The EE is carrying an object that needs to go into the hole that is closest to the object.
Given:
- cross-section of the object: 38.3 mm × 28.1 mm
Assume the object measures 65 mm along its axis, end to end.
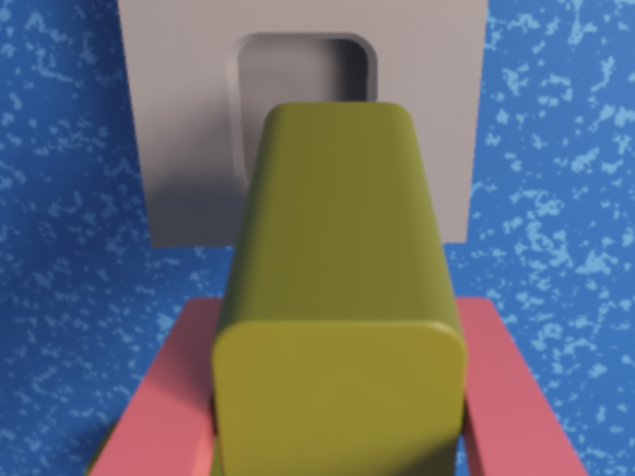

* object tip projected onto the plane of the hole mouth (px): (335, 140)

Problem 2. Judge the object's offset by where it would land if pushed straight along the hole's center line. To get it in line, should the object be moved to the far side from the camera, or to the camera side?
To the camera side, 3.6 mm.

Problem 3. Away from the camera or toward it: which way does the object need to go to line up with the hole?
toward
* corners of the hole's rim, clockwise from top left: (234, 42), (369, 41), (366, 201), (244, 202)
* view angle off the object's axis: 28°
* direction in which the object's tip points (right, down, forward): [0.00, -0.45, 0.89]

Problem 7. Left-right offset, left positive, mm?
-7.0 mm

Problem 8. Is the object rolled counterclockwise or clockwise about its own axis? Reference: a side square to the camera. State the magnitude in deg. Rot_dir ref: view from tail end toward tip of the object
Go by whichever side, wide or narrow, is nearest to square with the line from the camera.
0°

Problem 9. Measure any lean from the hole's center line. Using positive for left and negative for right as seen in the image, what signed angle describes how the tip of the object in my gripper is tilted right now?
-2°
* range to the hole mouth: 16.6 cm
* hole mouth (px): (303, 126)
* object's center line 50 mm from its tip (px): (338, 365)
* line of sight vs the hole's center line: 23°
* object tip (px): (338, 193)
